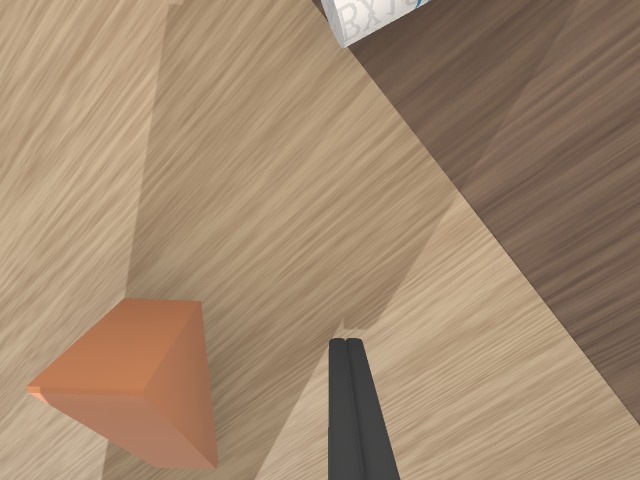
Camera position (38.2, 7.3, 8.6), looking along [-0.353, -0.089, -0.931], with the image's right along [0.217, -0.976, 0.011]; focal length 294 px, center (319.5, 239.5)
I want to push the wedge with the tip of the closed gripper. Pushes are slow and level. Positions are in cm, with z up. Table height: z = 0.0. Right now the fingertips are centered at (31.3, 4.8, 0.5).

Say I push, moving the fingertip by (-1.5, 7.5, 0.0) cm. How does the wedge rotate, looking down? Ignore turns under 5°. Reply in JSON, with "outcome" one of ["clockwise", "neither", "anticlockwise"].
{"outcome": "anticlockwise"}
